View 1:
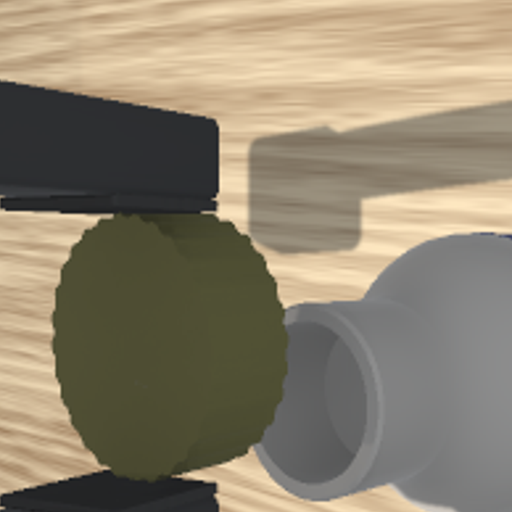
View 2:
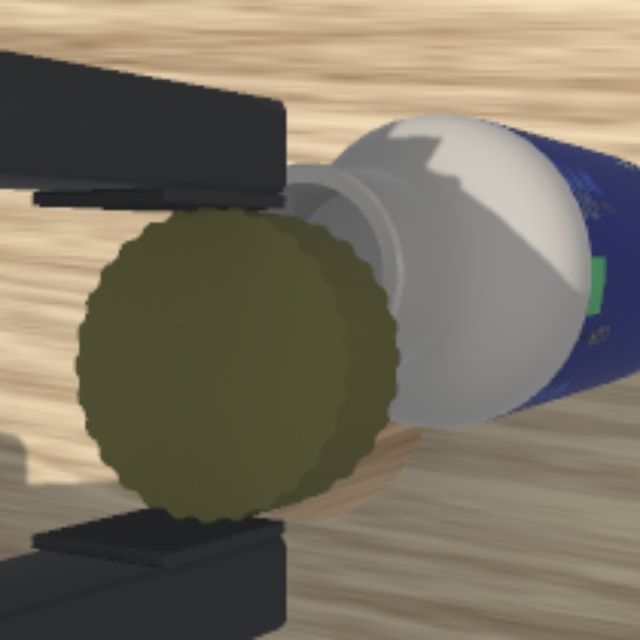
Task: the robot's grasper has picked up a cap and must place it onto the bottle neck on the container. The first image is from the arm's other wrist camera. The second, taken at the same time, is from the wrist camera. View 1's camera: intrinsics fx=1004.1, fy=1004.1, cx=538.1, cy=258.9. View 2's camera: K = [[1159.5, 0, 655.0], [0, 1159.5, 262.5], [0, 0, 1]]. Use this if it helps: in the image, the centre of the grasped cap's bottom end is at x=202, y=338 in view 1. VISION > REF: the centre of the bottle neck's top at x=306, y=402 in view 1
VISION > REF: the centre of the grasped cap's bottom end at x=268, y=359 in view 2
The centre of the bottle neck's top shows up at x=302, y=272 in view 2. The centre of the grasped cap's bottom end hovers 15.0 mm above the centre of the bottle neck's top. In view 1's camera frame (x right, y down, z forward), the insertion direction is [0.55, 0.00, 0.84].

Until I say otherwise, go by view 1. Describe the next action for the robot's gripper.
Swing the cap's rear end 2 degrees toward the top of the picture, pivoting on its leading end. Move the cap 11.2 mm toward the bottom of the picture and 3.6 mm to the near side. Then push it straight on.

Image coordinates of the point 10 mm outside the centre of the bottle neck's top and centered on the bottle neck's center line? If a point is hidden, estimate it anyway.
x=255, y=410

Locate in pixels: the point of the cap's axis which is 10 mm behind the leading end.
x=140, y=346

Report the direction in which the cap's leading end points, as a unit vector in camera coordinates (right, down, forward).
[0.56, -0.05, 0.82]

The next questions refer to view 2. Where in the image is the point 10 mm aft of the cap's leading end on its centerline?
x=218, y=362

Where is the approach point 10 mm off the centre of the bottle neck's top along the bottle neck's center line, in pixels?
x=257, y=273

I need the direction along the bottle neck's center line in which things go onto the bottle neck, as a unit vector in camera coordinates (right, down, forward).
[0.28, 0.00, 0.96]

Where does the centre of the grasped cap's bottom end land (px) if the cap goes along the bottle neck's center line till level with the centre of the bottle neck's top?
x=335, y=350

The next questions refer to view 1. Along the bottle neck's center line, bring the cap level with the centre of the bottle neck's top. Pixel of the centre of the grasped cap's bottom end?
x=283, y=331

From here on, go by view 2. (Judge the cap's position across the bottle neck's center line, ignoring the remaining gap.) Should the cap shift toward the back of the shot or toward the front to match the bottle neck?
Toward the back

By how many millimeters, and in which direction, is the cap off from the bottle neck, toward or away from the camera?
4.4 mm toward the camera
